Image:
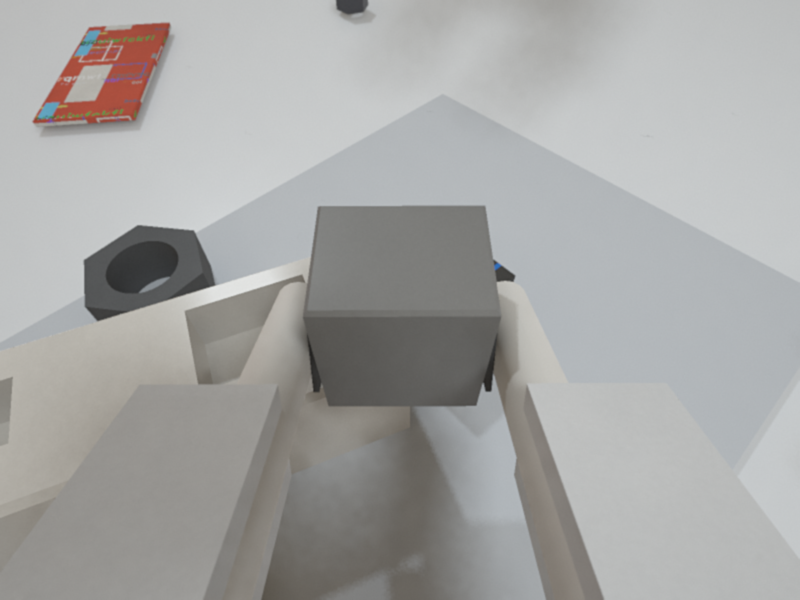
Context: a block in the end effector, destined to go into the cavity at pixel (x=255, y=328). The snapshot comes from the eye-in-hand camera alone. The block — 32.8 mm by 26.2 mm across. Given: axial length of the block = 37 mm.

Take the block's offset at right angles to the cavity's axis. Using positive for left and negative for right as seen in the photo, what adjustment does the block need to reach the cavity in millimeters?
+33.8 mm
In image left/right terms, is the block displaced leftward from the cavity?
No
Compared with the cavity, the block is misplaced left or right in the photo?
Right
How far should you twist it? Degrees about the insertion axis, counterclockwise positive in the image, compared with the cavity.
+22
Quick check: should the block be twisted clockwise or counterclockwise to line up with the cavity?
counterclockwise
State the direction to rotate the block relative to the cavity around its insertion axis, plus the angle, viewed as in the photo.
counterclockwise, 22°
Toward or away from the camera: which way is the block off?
Toward the camera
